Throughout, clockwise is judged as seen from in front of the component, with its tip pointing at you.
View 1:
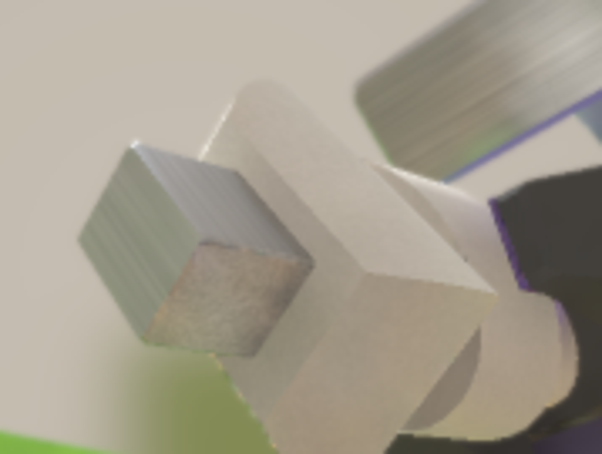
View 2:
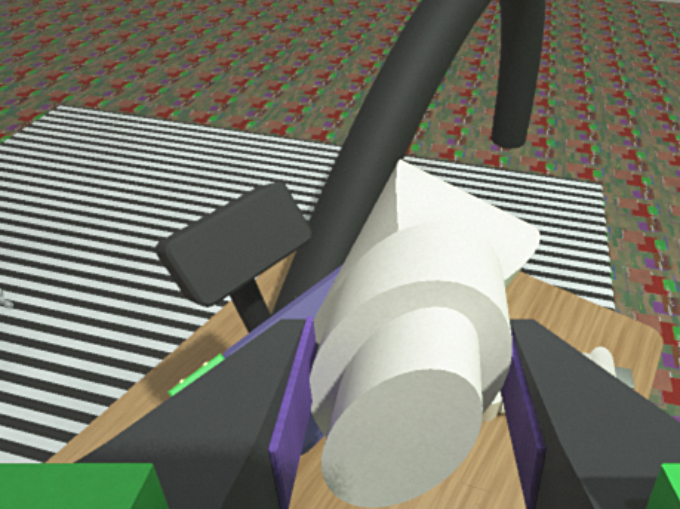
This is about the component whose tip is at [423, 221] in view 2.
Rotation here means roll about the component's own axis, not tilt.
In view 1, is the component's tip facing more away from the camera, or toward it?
Toward

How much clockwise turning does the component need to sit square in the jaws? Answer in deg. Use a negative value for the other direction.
+26.6

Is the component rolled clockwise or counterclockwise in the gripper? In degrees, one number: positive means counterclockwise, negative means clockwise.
+26.6
